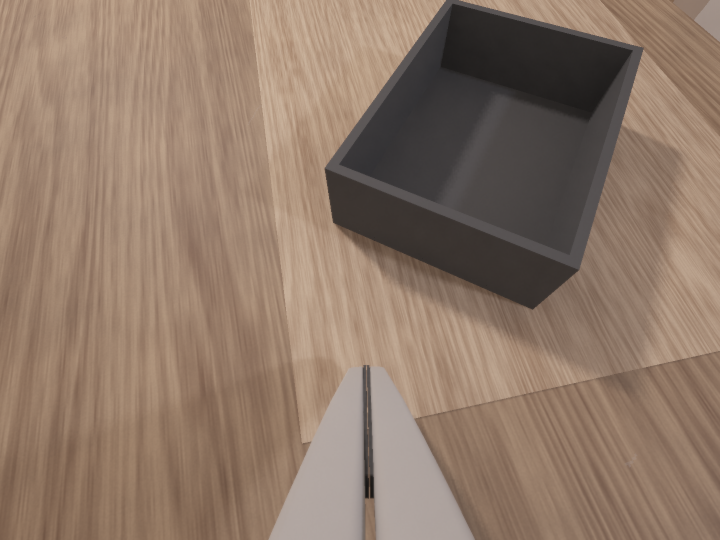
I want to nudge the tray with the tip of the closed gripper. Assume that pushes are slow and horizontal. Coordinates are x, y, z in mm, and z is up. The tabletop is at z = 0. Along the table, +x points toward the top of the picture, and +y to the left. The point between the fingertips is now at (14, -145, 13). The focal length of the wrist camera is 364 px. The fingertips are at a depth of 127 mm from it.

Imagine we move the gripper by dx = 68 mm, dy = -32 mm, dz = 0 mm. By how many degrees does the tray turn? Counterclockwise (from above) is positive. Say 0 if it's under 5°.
0
